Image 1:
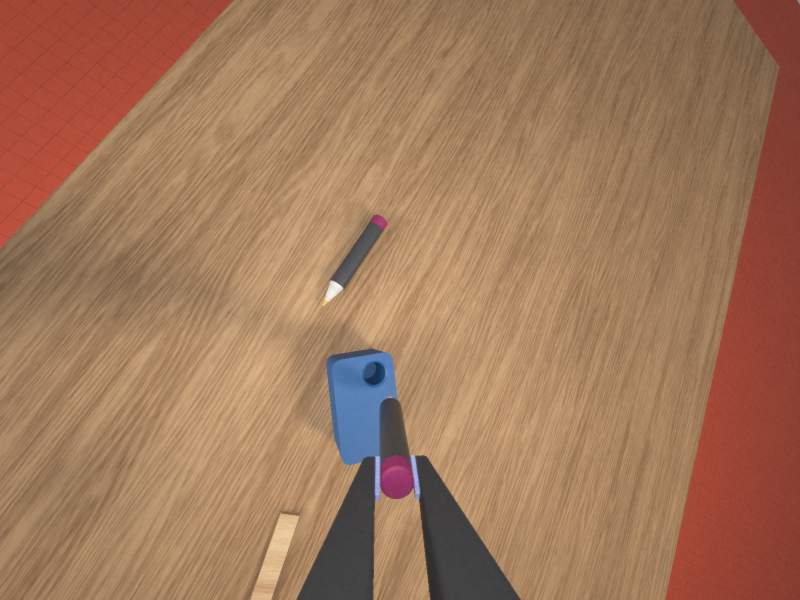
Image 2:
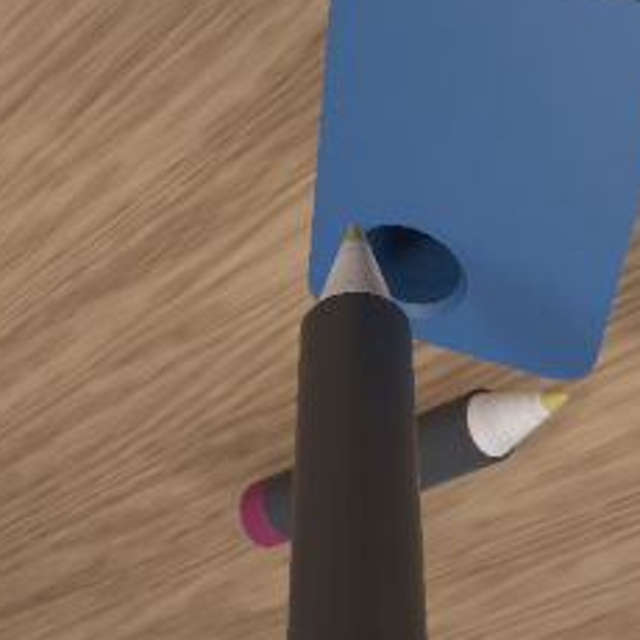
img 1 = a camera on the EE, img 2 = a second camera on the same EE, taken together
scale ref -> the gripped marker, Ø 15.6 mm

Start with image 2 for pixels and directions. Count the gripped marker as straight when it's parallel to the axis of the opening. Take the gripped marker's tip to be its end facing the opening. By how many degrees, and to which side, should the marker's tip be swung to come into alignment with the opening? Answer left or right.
15 degrees, right

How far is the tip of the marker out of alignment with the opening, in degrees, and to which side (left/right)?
15 degrees, left

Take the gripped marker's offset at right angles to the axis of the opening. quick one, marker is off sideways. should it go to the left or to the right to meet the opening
to the right

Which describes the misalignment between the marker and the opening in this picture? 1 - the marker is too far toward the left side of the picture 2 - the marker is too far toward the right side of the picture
1

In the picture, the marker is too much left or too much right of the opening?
Too much left

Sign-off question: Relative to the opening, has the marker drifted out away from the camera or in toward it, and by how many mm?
In toward the camera, 16 mm

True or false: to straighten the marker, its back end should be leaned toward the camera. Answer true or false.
false
